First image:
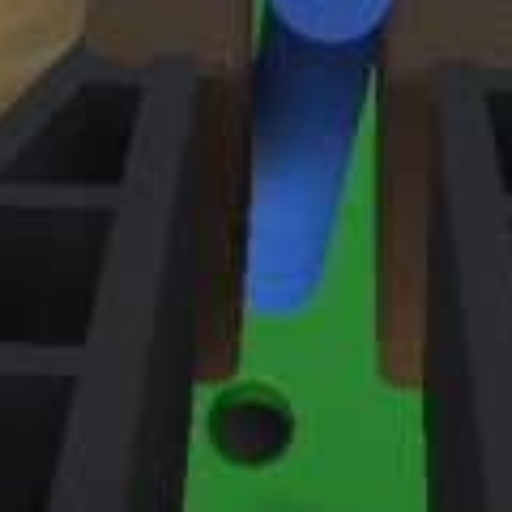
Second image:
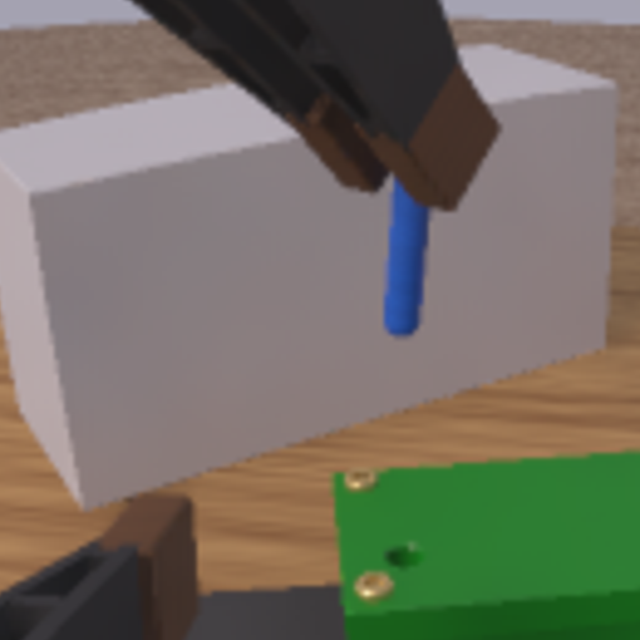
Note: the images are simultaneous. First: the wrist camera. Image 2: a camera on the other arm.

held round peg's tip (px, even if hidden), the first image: (268, 281)
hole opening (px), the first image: (251, 420)
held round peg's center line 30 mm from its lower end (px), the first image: (307, 93)
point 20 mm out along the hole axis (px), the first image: (247, 357)
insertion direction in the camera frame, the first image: [0.01, 0.39, 0.92]
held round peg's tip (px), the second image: (400, 336)
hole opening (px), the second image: (404, 555)
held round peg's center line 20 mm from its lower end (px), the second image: (410, 218)
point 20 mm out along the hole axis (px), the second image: (401, 460)
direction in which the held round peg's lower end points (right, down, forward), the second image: [-0.09, 0.84, 0.53]
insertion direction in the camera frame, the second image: [0.01, 0.84, 0.54]
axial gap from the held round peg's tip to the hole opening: 44.4 mm
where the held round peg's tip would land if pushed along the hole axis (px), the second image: (407, 562)
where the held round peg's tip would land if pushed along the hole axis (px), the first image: (273, 437)
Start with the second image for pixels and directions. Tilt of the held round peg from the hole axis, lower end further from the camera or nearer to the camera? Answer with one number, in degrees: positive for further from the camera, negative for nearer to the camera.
0.0
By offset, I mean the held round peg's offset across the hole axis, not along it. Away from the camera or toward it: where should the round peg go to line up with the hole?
Away from it
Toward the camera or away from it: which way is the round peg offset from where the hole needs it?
Toward
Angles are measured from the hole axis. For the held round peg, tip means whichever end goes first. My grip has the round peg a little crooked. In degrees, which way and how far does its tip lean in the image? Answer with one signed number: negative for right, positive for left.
5.6°
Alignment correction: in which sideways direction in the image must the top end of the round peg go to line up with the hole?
Left
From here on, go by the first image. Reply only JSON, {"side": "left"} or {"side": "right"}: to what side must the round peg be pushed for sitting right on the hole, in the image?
{"side": "left"}
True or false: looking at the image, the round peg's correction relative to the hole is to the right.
False
